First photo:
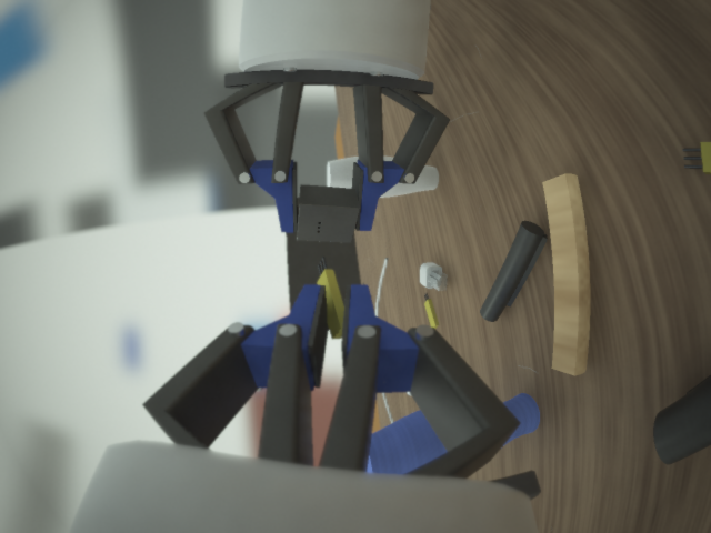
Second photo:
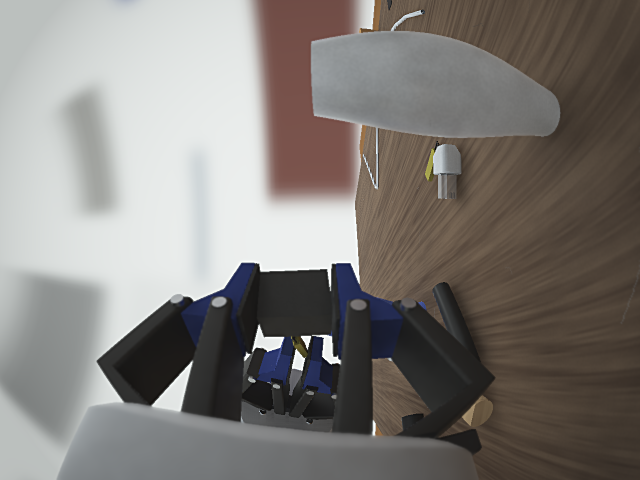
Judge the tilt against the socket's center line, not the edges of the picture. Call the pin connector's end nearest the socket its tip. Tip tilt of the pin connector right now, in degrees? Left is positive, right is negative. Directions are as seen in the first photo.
+9°

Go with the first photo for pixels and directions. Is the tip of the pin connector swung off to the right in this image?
No.

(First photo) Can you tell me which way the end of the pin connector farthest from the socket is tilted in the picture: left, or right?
Right

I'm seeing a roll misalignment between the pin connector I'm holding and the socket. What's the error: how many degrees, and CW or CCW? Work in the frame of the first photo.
14° CW

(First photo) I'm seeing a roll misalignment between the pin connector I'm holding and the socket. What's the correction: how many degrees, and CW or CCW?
14° CCW

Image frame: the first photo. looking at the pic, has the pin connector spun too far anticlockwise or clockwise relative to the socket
clockwise

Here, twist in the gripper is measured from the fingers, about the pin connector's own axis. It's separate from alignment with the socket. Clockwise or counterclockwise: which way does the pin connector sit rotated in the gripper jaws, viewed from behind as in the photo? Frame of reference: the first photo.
Clockwise

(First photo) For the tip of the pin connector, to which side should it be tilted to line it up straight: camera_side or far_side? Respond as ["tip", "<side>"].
["tip", "far_side"]

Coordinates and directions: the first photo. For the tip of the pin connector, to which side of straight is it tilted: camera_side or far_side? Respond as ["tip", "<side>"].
["tip", "camera_side"]
